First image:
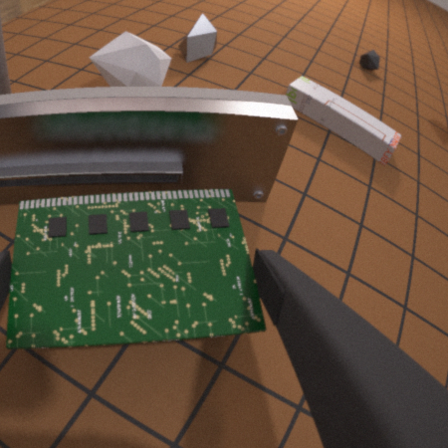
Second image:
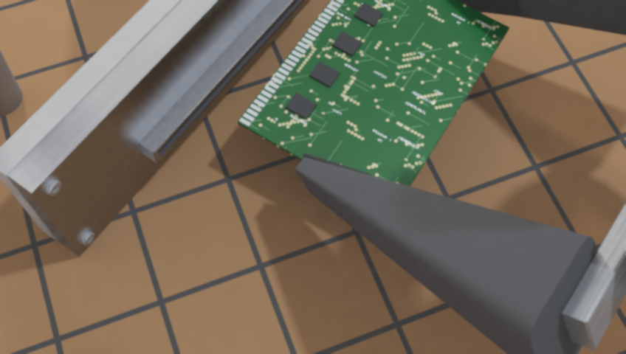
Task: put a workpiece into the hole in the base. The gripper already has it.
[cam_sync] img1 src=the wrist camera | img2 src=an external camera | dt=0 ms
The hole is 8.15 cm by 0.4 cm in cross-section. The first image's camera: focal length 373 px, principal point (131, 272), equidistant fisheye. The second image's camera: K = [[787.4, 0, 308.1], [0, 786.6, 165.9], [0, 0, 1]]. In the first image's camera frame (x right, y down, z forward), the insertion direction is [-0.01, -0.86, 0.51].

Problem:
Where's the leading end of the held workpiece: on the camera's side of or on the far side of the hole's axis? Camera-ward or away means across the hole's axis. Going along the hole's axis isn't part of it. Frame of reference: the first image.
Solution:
Camera's side
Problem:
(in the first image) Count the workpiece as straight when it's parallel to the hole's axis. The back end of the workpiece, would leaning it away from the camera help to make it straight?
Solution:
No
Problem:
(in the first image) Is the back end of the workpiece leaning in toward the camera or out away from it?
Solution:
away
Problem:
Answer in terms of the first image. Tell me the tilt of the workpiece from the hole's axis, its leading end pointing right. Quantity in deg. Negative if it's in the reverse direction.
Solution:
-4
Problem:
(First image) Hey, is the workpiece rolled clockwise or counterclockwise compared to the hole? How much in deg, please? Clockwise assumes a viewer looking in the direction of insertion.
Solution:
0°
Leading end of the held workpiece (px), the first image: (126, 193)
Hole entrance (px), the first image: (75, 179)
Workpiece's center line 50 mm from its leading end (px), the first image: (136, 323)
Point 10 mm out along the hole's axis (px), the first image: (72, 198)
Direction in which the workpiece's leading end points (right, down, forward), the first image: [-0.07, -0.88, 0.47]
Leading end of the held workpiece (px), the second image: (305, 34)
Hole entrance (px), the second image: (239, 65)
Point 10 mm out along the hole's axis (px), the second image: (264, 80)
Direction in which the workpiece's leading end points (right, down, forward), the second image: [-0.85, -0.49, 0.20]
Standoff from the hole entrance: 11.9 mm
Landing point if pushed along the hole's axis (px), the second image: (276, 17)
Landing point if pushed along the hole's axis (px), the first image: (126, 171)
